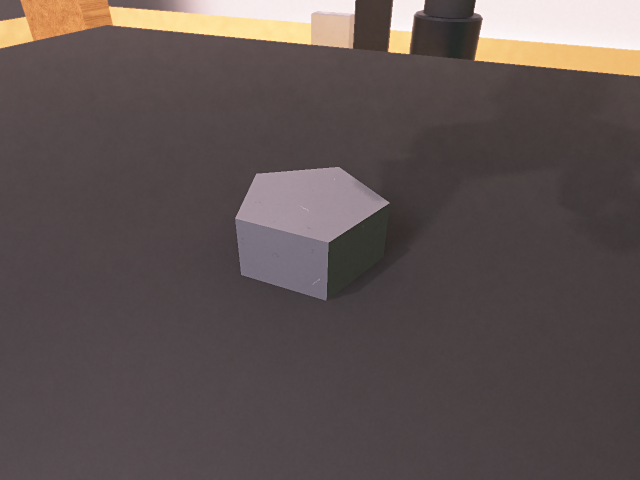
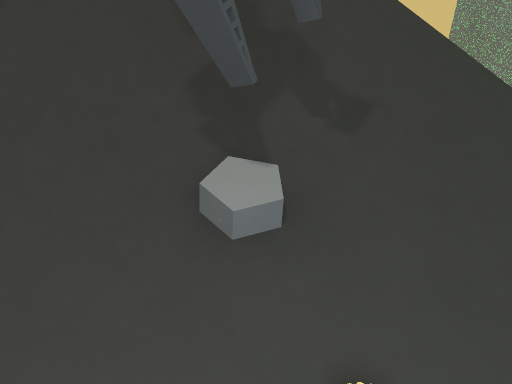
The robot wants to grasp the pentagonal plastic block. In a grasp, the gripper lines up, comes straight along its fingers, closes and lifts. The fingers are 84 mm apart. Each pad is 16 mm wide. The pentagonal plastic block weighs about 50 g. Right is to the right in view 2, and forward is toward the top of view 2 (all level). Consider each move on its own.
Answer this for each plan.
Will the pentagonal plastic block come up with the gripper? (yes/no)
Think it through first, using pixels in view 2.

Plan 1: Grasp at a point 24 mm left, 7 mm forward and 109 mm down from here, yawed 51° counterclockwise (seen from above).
Open fingertips: [214, 146] and [259, 218]
Their height above the table: 9 mm
Way in: a finger hits the pentagonal plastic block at [240, 209].
Answer: no

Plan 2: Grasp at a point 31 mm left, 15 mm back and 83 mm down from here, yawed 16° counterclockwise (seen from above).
Open fingertips: [208, 212] and [239, 134]
Their height above the table: 35 mm
Way in: clear.
Between the pads: nothing. They close 7 mm short of it.
Answer: no

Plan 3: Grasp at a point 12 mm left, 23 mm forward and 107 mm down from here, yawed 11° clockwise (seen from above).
Open fingertips: [214, 191] and [288, 138]
Their height above the table: 12 mm
Way in: a finger hits the pentagonal plastic block at [209, 174].
Answer: no
